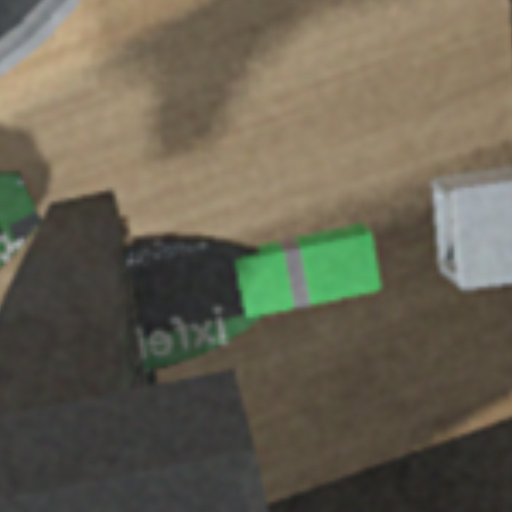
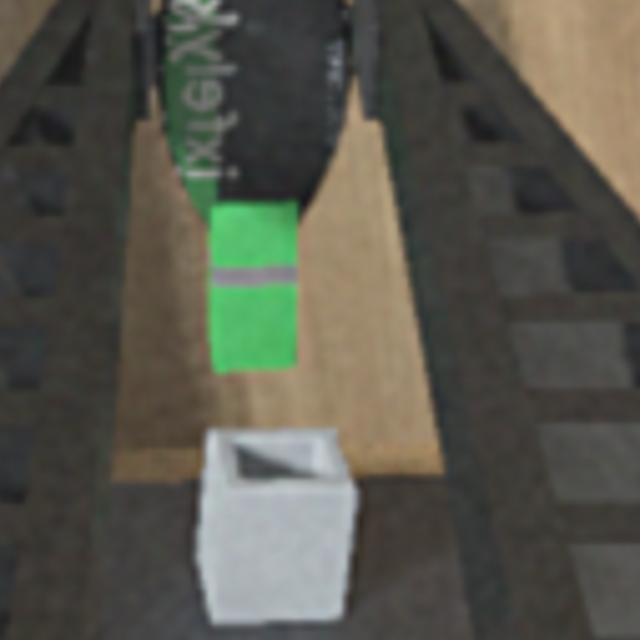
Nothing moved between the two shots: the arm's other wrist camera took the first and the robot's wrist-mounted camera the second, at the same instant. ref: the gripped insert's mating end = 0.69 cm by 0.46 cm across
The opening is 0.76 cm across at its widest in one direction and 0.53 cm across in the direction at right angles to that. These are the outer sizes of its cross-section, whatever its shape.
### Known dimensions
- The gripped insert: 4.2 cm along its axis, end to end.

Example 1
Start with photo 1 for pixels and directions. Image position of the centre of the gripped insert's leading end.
[372, 255]

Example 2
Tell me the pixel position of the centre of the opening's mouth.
[445, 232]

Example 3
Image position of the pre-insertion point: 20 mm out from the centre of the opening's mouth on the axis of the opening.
[266, 257]

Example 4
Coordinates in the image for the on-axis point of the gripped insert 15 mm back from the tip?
[243, 282]

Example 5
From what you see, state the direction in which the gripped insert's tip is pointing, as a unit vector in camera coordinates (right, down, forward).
[0.97, -0.21, -0.09]

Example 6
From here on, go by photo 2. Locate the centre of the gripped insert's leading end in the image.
[252, 356]

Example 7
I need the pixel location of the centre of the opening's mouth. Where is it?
[281, 457]

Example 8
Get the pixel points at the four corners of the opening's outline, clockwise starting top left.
[232, 440], [319, 438], [331, 475], [242, 477]

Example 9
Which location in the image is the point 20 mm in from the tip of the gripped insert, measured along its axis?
[253, 144]

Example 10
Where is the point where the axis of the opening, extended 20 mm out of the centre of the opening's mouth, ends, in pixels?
[303, 252]

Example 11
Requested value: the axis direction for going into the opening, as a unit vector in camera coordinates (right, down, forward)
[-0.07, 0.92, 0.38]

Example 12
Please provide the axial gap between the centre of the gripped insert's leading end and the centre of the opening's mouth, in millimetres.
7 mm

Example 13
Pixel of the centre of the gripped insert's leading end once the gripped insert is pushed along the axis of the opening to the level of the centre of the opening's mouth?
[245, 430]

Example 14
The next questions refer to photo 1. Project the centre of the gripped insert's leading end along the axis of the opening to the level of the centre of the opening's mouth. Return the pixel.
[437, 246]

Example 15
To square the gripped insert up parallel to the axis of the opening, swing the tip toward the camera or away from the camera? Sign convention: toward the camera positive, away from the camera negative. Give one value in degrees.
-3

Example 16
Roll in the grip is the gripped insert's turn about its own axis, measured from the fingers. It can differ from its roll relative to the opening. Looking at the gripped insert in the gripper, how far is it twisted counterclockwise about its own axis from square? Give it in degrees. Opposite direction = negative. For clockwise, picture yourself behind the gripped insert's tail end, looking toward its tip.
4

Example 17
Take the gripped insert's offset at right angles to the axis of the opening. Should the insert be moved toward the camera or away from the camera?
toward the camera

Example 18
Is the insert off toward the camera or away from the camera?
away from the camera

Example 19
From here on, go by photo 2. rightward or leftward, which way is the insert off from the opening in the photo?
leftward

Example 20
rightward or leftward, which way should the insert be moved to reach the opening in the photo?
rightward
